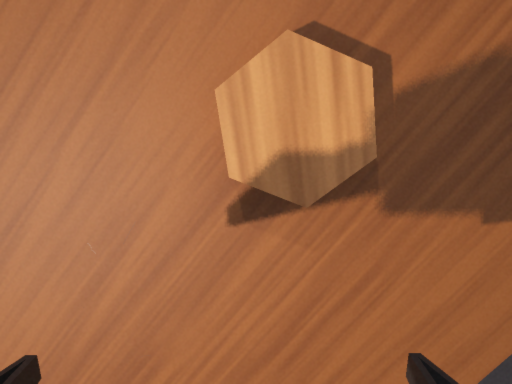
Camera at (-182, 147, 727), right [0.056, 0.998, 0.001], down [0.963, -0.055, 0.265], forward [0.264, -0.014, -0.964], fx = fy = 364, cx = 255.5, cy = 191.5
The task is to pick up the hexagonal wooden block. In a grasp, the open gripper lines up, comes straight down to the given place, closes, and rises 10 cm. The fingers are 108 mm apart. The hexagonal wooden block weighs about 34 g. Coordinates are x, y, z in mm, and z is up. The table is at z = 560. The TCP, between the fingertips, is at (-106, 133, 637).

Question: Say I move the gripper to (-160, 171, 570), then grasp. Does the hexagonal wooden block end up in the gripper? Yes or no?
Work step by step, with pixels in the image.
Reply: Open fingertips: (189, 143) and (440, 142)
Their height above the table: 10 mm
Way in: clear.
The fingers overlap it by 6 mm from their tips.
Width at the pads: 64 mm
Once gripped, the pads press on it about 5° from head-on.
Weight: about 34 g
Center of mass: (295, 122), 9 mm horizontally from the middle of where it's gripped
The pads can hold that.
Answer: Yes
